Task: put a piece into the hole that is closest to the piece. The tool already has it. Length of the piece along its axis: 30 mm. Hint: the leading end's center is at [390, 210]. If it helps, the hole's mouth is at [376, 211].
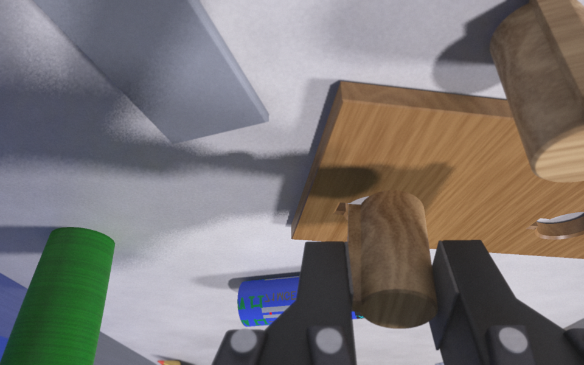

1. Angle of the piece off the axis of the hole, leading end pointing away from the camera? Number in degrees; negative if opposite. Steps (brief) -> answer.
If it were straight, the piece would be seen about 62° from end-on
It's seen about 49° from end-on
Its tail end leans 62 - 49 = 13° closer to the camera, so its leading end points farther from the camera
Answer: 13
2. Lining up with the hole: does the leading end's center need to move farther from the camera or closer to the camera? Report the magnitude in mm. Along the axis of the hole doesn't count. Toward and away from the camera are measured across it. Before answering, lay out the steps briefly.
Leading end at [390, 210], hole at [376, 211]
Gap along the axis ≈ 8.4 mm
Pushed straight in, it lands at [387, 184]
Its miss has a component of 25.5 px closer to the camera
Scale that way ≈ 1.63 px/mm
Offset = 25.5 / 1.63 = 15.6 mm
Answer: 15.6 mm farther
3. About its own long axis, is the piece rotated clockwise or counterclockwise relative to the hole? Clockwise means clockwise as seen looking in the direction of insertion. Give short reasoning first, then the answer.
Across its leading end, its midline runs from [355, 208] to [426, 213]
Matched to the hole, that would run from [357, 204] to [424, 217]
So it's rolled about 11° counterclockwise
Answer: counterclockwise
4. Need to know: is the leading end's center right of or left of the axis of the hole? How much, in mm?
4.2 mm right
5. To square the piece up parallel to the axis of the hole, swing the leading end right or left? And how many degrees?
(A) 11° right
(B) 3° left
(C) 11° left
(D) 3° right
B
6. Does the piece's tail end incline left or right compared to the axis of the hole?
left
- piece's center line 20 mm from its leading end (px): [395, 273]
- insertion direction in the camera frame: [0.00, -0.84, 0.54]
